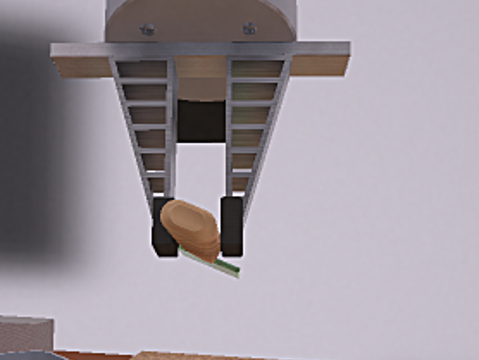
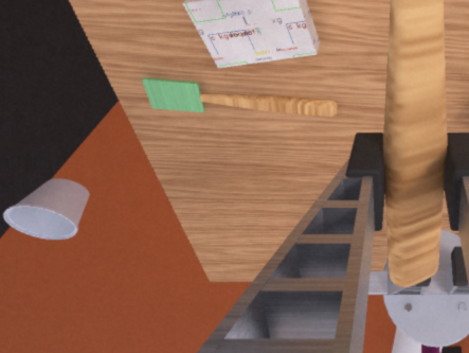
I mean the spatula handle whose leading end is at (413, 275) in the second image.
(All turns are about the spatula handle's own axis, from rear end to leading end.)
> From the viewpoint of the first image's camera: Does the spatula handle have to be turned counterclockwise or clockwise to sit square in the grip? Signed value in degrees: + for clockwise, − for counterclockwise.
-23
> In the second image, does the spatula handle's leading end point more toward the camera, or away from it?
Away
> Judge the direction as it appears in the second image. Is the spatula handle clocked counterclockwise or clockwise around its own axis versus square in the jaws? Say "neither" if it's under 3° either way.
Counterclockwise
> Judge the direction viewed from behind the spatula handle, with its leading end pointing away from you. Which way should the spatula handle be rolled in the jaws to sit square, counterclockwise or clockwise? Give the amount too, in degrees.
Clockwise, 23°
